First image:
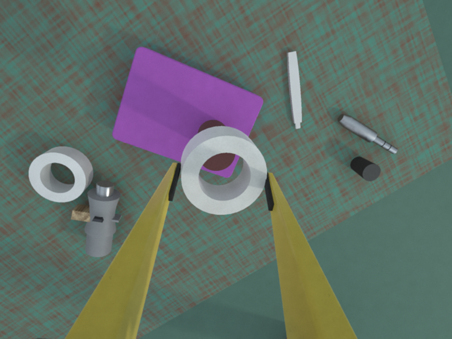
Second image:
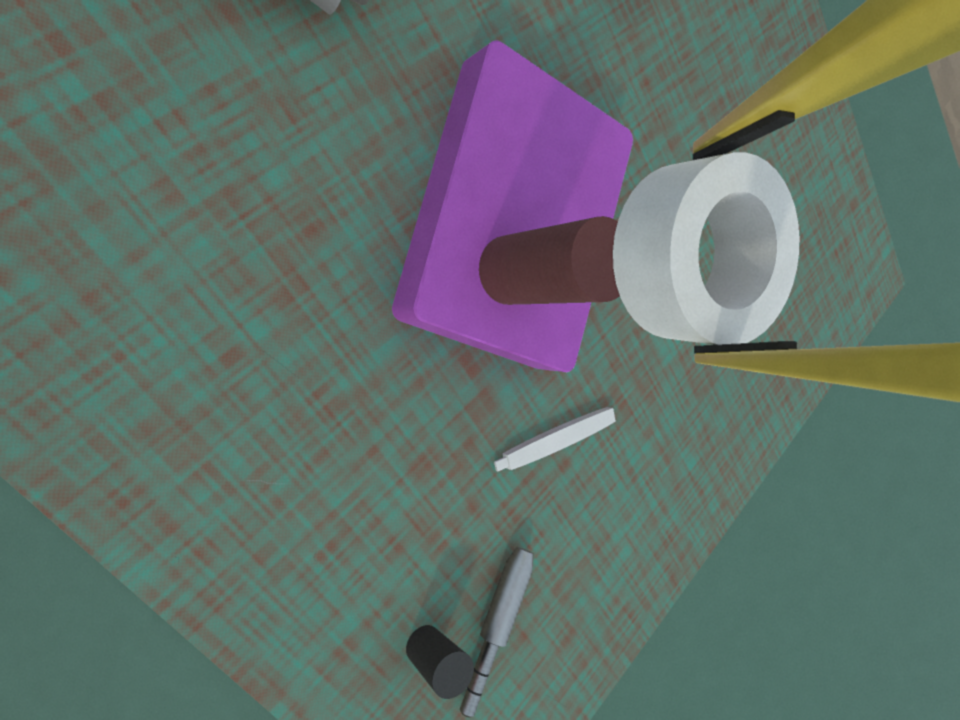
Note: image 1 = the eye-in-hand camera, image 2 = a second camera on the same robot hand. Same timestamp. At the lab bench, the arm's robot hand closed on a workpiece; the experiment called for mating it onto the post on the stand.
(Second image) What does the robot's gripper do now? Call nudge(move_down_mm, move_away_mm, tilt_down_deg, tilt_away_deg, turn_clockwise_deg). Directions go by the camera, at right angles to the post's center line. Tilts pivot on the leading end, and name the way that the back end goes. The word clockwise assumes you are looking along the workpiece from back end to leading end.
nudge(-0.6, -1.5, -4, 3, 0)
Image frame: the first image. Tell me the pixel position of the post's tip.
(216, 153)
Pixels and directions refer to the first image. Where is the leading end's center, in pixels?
(220, 163)
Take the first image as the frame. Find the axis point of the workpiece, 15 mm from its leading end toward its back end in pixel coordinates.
(223, 174)
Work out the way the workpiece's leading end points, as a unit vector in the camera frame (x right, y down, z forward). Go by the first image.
[-0.15, -0.39, 0.91]
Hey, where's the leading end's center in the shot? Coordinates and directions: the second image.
(678, 253)
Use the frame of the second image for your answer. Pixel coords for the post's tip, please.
(604, 259)
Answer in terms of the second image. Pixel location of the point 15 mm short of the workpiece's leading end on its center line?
(726, 252)
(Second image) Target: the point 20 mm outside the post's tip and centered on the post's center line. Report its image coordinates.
(656, 253)
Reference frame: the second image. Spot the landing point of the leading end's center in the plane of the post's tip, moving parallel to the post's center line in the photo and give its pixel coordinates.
(608, 260)
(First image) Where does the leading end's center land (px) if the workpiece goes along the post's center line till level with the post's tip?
(217, 150)
